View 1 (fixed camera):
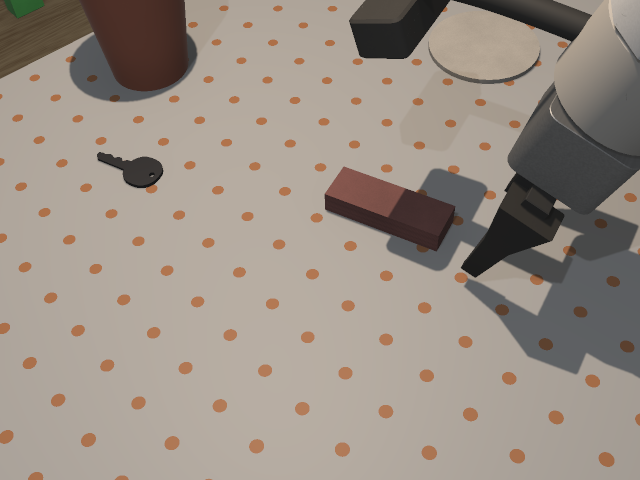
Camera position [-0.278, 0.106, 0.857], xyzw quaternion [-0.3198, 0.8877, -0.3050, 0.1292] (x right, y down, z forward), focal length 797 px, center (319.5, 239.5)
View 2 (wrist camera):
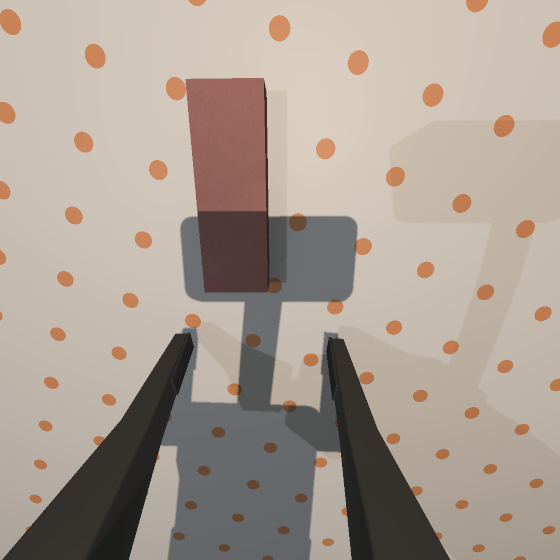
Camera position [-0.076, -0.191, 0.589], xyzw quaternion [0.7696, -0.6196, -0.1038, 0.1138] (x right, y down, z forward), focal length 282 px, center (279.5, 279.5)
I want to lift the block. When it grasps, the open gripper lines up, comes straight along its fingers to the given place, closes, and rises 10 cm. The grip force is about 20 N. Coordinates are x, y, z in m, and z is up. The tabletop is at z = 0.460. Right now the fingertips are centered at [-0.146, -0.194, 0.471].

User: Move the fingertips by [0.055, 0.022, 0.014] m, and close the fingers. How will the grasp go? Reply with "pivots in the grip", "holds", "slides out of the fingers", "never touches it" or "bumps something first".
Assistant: never touches it

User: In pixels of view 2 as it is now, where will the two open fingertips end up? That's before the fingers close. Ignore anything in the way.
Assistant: [137, 216] and [313, 221]

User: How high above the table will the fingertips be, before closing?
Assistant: 0.025 m

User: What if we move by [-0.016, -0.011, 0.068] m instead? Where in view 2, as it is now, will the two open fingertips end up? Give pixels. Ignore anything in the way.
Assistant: [145, 530] and [389, 540]
